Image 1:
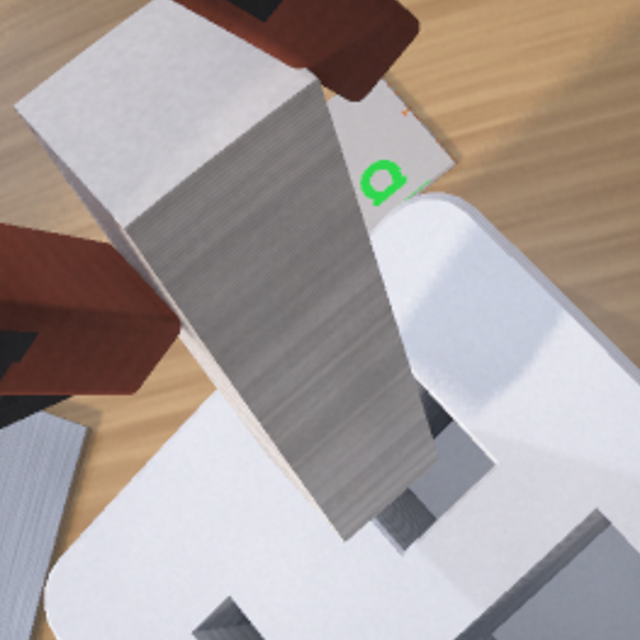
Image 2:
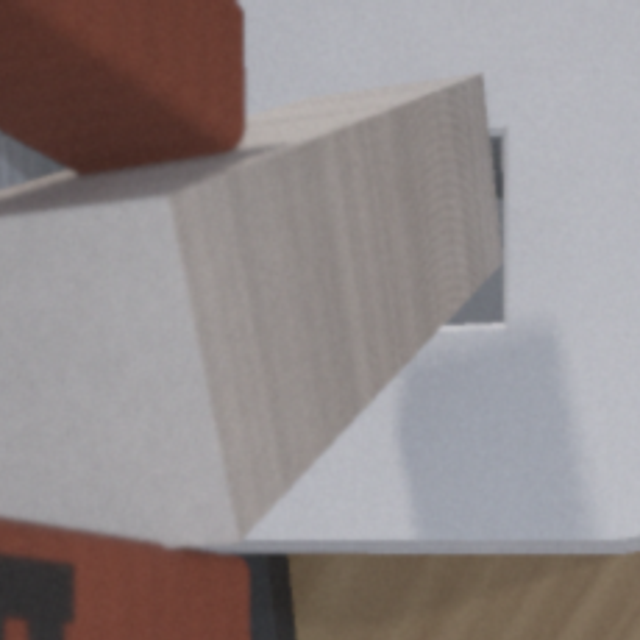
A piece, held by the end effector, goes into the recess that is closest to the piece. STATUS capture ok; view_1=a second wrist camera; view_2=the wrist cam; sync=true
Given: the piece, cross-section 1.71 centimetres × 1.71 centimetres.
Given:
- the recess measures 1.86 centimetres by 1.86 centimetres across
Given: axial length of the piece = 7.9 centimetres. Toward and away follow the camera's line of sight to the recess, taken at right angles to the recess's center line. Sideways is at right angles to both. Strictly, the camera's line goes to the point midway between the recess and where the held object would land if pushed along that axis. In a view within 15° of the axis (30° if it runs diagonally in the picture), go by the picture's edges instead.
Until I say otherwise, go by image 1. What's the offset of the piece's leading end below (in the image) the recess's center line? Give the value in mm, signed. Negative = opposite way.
1.3
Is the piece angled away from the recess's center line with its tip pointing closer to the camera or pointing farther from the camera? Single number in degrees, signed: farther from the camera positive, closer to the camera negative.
5
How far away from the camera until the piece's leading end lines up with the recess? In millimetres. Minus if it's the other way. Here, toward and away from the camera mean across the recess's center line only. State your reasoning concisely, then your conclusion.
Image 1: tip at [352, 458], recess at [407, 462]
Image 2: tip at [407, 180], recess at [417, 235]
Let g be the gap along the axis, d the offset away from image 1's camera, and s the offset downward in image 1
s ≈ 1.3 mm
In image 1 it looks 7.4 mm out along the axis: 0.31 g + 0.95 d - 0.01 s = 7.4
In image 2 it looks 2.7 mm out along the axis: 0.35 g - 0.49 d + 0.8 s = 2.7
Solving: g = 10.8 mm, d = 4.3 mm
So: -4.3
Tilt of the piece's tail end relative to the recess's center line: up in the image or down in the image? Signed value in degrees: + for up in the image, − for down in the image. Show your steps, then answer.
Tip at [352, 458]
50 mm back along its center line: [258, 281]
If it were straight, that would be at [169, 418]
The difference has a component of 153.8 px up in the image
At about 10.5 px/mm, that's 153.8 / 10.5 = 14.6 mm
Its tail end leans asin(14.6 / 50) = 17° that way, so its tip points down in the image
So: 17
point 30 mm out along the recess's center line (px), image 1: [332, 443]
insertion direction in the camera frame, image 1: [0.30, 0.08, 0.95]
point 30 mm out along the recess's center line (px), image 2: [303, 186]
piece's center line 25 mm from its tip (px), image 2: [338, 221]
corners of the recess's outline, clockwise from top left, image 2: [333, 150], [501, 134], [502, 322], [338, 330]
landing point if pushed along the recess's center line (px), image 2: [442, 198]
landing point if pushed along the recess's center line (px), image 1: [378, 464]
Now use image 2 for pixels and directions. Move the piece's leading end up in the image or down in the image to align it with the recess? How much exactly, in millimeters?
4.4 mm down
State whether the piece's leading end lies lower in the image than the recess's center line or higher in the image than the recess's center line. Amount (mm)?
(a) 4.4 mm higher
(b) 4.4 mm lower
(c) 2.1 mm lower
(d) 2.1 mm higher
a
